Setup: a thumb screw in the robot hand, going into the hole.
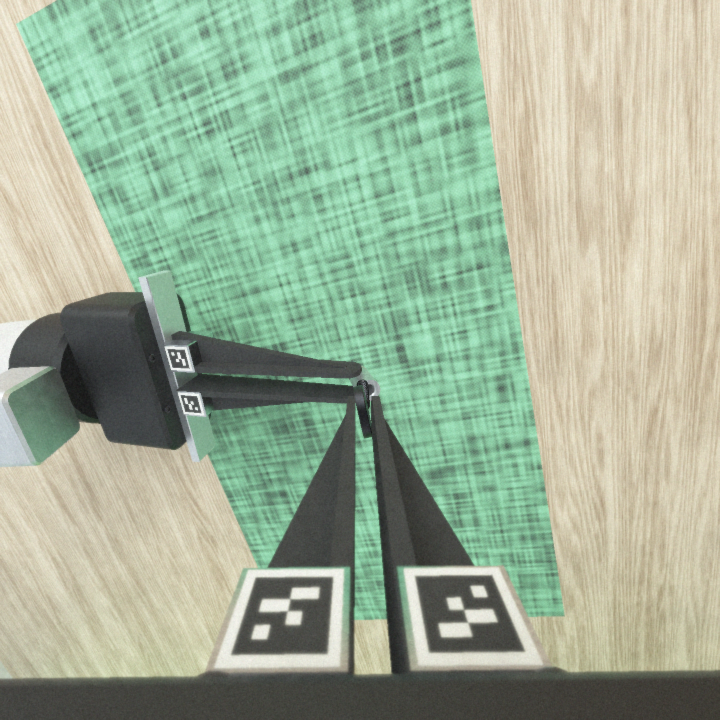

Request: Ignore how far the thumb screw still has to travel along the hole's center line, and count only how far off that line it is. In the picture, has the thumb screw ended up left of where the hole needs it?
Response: Yes
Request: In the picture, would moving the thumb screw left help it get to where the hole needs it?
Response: No
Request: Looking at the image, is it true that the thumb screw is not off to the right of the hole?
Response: Yes
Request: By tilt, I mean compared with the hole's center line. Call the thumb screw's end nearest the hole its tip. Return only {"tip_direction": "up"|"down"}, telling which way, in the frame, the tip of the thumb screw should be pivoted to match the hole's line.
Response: {"tip_direction": "up"}
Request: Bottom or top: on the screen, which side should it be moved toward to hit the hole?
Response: bottom
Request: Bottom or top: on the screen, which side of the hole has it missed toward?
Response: top
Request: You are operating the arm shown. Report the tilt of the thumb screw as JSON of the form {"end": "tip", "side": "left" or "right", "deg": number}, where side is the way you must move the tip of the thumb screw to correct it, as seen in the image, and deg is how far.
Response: {"end": "tip", "side": "left", "deg": 13.8}
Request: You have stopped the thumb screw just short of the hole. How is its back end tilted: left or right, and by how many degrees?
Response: Left, 13.8°
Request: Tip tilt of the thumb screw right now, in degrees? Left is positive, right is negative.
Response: -13.8°
